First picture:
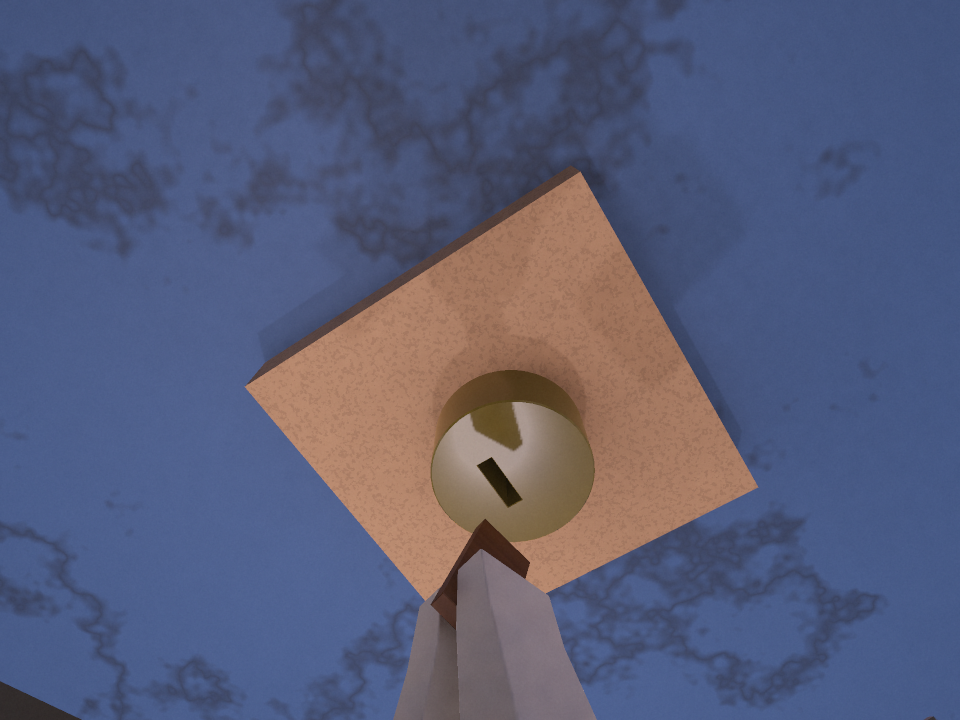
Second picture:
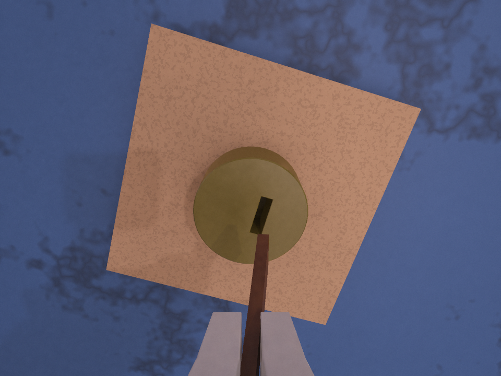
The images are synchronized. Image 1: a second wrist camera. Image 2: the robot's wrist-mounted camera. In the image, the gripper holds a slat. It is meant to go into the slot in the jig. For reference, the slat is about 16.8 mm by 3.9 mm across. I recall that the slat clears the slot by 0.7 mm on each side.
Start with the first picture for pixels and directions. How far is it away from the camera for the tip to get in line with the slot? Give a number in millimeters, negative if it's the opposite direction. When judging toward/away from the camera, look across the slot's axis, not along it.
-0.1
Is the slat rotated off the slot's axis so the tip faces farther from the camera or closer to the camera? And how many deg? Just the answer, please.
Farther, 18°
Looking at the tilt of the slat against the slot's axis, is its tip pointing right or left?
Right
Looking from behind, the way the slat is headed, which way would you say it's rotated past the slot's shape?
Counterclockwise.
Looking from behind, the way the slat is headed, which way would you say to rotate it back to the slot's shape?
Clockwise.
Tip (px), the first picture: [502, 544]
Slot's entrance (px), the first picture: [499, 482]
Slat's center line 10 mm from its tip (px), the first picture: [497, 558]
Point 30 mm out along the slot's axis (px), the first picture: [502, 542]
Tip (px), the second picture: [263, 250]
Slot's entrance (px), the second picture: [261, 216]
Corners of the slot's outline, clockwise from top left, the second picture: [261, 196], [272, 199], [260, 235], [249, 232]
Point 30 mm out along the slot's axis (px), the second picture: [263, 248]
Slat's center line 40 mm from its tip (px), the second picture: [251, 361]
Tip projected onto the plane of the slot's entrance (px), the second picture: [261, 216]
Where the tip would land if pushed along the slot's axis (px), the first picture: [499, 483]
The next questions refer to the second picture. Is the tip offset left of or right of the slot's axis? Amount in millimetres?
Right, 0.1 mm
